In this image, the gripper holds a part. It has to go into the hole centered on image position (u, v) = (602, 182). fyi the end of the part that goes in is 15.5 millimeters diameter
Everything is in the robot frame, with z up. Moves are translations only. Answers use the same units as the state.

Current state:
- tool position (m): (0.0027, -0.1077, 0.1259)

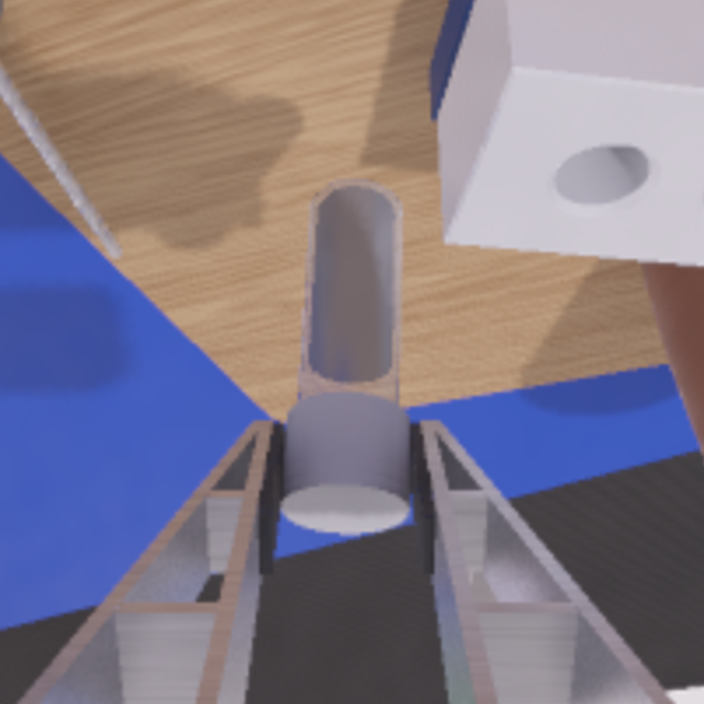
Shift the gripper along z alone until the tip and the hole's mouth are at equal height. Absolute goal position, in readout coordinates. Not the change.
(0.0027, -0.1077, 0.1195)
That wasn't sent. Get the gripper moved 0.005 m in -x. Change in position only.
(-0.0050, 0.0000, 0.0000)
